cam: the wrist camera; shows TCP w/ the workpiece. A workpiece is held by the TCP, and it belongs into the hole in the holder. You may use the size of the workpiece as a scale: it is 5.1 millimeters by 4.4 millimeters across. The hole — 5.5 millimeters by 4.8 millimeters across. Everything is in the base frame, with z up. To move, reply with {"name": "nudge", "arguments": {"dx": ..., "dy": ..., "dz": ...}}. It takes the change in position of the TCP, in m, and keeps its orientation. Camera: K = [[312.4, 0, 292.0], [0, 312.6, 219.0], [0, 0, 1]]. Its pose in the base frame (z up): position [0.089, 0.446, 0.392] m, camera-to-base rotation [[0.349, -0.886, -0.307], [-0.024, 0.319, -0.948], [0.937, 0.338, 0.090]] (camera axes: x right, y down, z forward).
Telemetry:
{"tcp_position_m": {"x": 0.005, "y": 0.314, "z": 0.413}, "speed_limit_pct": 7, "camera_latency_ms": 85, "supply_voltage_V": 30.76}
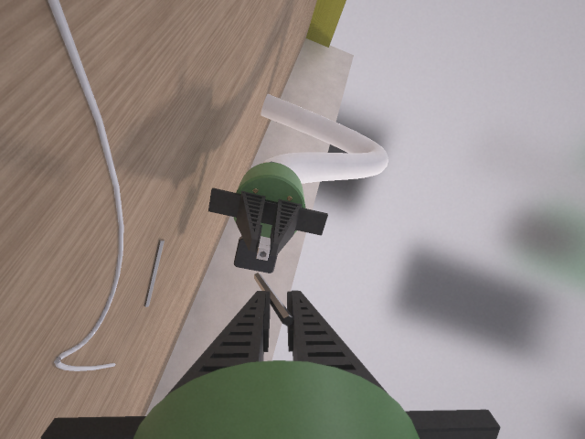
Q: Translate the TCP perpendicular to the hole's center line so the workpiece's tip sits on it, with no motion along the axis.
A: {"name": "nudge", "arguments": {"dx": 0.000, "dy": 0.000, "dz": 0.002}}

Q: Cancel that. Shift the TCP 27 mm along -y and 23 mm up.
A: {"name": "nudge", "arguments": {"dx": 0.000, "dy": -0.027, "dz": 0.023}}
